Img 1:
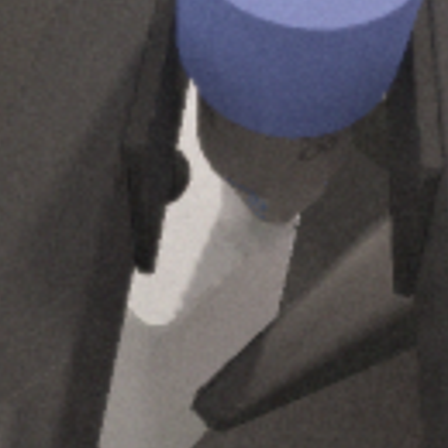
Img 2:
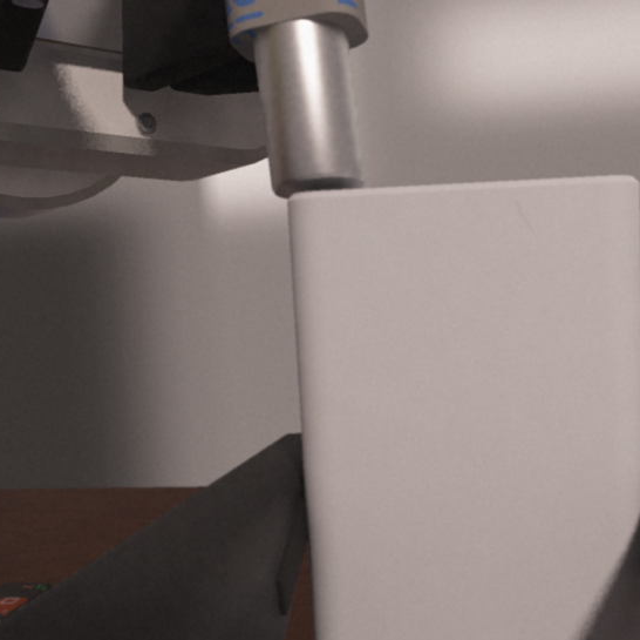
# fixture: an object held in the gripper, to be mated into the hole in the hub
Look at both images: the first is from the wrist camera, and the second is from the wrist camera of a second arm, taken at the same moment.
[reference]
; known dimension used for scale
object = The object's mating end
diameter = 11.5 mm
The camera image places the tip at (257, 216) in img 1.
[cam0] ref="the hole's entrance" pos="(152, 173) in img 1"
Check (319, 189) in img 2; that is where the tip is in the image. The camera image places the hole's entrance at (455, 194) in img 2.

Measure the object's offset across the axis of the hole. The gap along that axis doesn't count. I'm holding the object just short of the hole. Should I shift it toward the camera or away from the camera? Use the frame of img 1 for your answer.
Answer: I should shift it away from the camera.
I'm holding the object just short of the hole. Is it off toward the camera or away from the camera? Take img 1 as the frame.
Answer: It's off toward the camera.
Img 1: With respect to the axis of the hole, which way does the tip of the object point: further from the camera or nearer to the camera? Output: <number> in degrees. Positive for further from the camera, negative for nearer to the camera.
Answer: 9
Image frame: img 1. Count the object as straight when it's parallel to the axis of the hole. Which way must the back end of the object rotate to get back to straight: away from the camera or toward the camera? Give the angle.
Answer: Away from the camera, 9°
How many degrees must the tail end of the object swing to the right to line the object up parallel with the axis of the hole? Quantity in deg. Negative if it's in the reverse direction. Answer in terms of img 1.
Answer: 1
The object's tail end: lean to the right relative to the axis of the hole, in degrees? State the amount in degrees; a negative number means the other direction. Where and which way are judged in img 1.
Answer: -1
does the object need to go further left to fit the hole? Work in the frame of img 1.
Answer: yes
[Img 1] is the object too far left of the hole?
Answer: no
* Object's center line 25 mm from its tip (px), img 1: (270, 139)
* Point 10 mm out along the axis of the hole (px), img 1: (155, 134)
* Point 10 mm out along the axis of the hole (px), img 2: (452, 114)
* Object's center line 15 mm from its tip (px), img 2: (304, 68)
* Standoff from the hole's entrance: 1.1 mm
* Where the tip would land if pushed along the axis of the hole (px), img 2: (320, 198)
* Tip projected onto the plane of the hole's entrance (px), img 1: (256, 220)
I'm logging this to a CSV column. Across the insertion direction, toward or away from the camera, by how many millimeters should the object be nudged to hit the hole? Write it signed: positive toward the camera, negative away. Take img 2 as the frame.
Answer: -4.6
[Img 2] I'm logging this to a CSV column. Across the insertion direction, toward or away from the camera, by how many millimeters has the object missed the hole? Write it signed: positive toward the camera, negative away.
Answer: 4.6
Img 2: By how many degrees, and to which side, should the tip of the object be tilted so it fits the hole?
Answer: 4° to the left
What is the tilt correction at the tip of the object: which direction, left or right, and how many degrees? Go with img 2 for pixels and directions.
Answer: Left, 4°
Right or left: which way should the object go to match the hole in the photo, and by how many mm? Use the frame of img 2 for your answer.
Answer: Right, 17.0 mm
